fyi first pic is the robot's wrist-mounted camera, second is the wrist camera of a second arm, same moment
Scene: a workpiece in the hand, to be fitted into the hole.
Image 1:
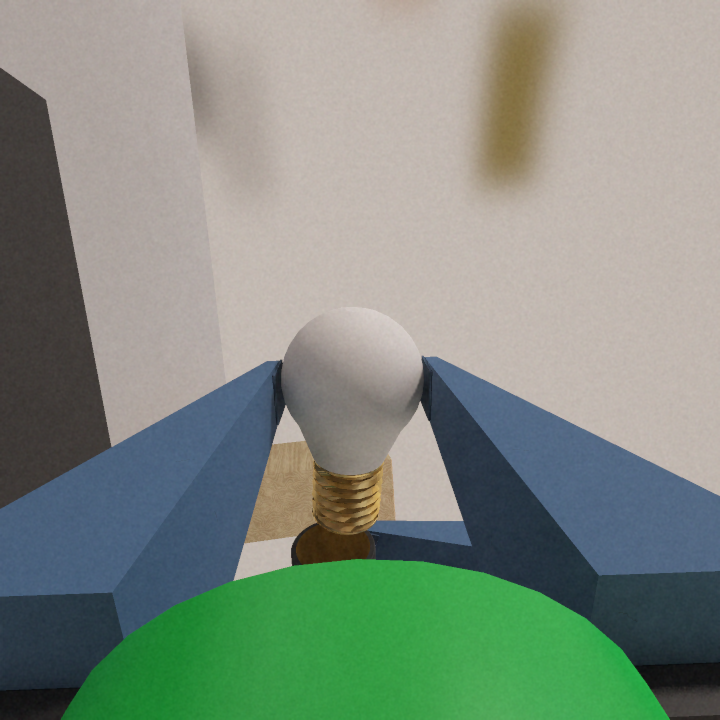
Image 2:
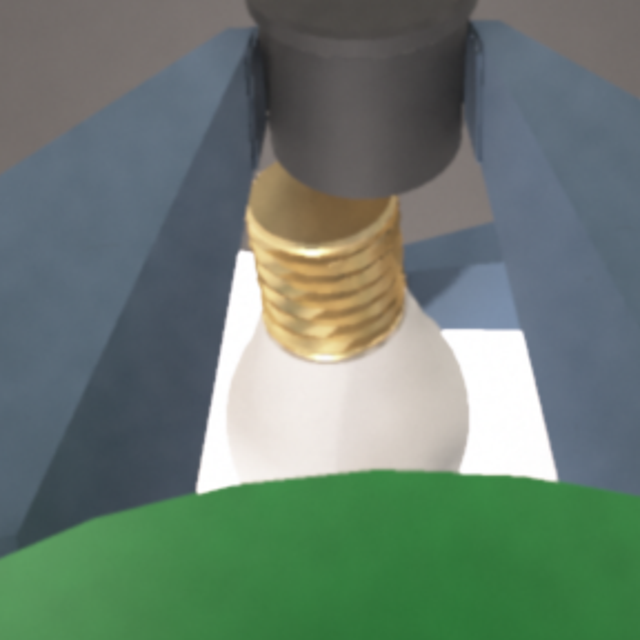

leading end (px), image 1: (345, 512)
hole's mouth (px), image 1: (333, 546)
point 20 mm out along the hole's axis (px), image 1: (331, 499)
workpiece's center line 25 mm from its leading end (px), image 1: (348, 455)
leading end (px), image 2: (320, 192)
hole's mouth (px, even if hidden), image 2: (366, 131)
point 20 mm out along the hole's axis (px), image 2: (368, 218)
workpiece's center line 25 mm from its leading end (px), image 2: (334, 300)
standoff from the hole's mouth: 9 mm
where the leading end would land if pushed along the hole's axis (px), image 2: (317, 153)
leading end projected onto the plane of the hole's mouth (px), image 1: (346, 531)
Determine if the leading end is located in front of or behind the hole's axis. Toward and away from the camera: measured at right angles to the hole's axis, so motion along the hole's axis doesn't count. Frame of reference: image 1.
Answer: behind
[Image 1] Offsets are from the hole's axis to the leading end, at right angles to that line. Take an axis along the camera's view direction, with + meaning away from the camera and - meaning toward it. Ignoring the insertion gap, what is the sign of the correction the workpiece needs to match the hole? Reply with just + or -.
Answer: -
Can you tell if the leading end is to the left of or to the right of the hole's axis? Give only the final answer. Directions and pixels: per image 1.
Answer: right
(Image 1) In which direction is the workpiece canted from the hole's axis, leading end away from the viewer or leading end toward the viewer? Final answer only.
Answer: away
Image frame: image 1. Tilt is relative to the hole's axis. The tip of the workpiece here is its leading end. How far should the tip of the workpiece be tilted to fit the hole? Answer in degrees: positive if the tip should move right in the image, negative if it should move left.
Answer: +4°
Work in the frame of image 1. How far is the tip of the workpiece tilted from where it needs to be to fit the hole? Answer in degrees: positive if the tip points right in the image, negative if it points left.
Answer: -4°
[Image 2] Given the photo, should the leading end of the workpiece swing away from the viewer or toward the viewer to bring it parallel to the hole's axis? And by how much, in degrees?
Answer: 4° toward
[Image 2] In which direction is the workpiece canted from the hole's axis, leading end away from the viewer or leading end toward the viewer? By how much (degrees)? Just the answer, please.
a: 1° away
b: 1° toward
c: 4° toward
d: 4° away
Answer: d
